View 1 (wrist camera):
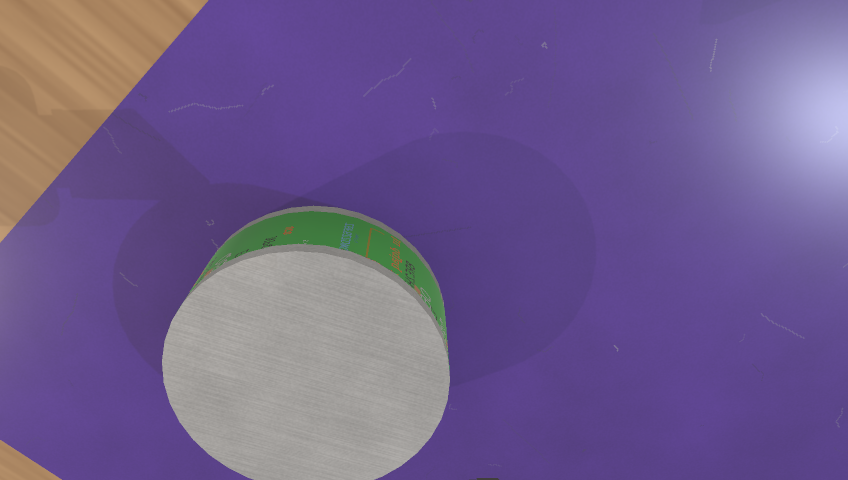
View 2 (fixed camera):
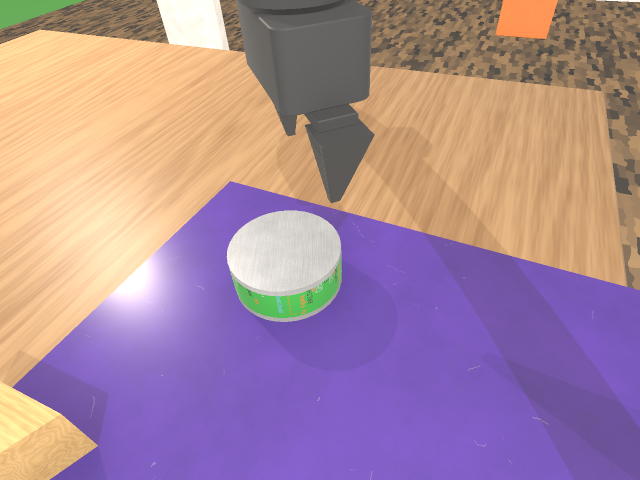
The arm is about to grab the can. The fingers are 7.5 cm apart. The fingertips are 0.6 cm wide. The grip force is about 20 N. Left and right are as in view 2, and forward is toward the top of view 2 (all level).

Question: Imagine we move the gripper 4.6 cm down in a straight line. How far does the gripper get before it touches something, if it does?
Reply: All the way
